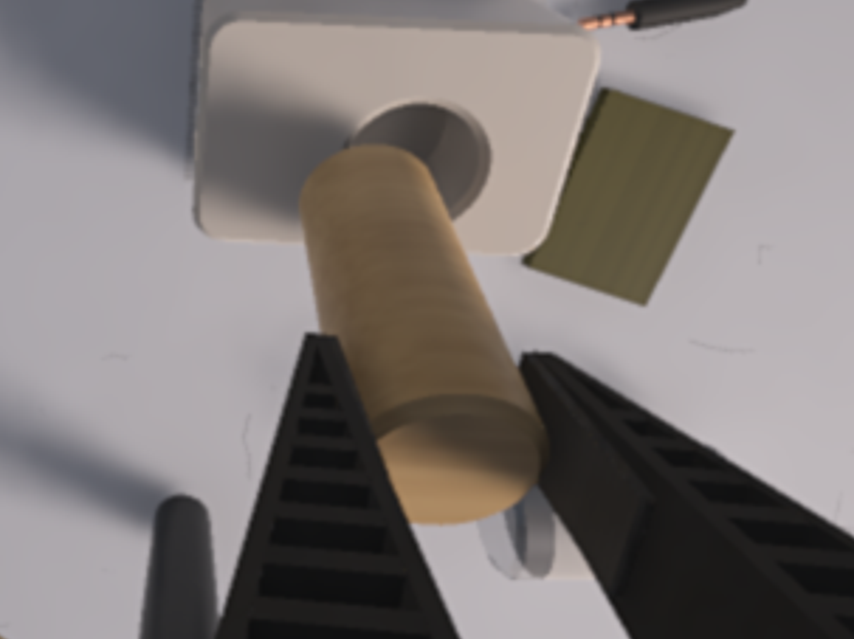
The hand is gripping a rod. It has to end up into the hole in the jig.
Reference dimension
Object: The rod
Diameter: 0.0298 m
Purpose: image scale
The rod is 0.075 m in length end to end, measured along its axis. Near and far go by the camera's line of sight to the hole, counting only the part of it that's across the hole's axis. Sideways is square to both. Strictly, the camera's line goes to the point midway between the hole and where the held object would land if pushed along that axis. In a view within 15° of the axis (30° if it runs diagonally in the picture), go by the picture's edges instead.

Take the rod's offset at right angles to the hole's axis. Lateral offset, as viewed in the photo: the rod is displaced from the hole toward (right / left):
Left
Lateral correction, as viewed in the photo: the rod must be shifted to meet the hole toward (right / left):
Right
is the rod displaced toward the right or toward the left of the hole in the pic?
toward the left
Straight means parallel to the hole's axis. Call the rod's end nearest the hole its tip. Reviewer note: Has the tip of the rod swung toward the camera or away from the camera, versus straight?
The tip has swung 6° toward the camera.
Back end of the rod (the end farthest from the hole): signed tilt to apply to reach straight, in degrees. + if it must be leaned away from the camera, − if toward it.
-6°
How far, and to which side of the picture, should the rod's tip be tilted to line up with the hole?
4° to the left
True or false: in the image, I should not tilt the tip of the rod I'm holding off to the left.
False
